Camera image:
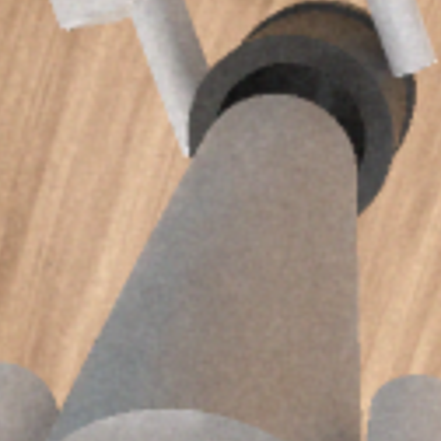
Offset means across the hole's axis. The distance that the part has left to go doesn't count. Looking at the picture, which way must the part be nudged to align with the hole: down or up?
Up
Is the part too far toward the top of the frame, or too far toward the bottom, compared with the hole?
Too far toward the bottom
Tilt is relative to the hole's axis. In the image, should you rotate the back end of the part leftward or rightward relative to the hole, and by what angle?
Leftward, 6°
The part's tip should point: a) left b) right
b
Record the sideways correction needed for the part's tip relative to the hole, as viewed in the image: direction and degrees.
Right, 6°
